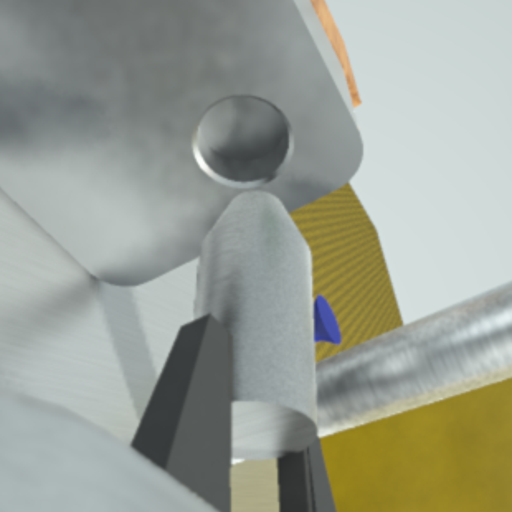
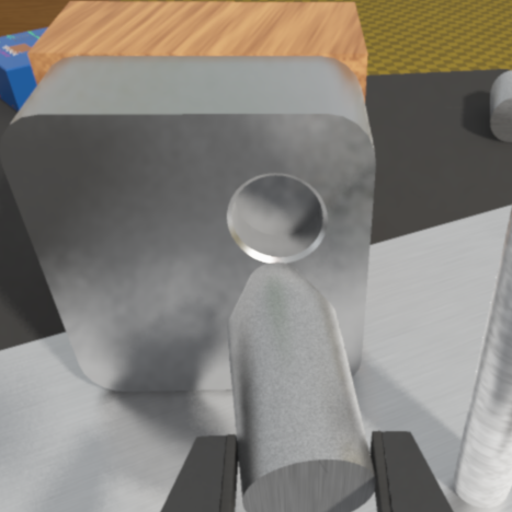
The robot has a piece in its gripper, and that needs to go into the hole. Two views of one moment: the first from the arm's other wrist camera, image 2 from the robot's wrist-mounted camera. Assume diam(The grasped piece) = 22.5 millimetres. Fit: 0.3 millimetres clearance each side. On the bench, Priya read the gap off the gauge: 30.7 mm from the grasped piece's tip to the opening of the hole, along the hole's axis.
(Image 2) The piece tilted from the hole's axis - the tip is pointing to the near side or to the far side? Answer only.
near side
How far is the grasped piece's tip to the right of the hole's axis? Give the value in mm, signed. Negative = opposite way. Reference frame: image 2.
0
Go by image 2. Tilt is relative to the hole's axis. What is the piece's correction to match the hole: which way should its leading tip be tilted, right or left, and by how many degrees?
Right, 7 degrees
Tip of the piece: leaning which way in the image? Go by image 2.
Left
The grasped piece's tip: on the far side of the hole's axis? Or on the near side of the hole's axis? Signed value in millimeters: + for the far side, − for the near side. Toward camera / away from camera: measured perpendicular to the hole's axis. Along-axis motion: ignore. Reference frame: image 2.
-3
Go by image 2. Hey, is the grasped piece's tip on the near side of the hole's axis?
yes
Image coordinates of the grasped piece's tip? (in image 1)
(256, 211)
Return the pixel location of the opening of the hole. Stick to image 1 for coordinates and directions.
(243, 144)
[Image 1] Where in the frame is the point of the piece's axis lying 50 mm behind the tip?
(250, 423)
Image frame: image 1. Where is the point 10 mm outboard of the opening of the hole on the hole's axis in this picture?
(243, 165)
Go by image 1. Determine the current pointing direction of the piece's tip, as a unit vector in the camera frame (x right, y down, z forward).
[0.00, -0.84, 0.55]
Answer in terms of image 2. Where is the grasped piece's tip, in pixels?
(275, 283)
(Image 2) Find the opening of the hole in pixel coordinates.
(277, 220)
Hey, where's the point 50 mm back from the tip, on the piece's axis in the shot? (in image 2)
(308, 485)
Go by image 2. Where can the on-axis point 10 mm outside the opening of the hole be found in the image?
(277, 242)
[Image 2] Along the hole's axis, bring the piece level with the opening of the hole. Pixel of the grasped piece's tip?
(277, 209)
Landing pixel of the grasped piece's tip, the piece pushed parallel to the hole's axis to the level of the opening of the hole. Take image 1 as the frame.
(254, 138)
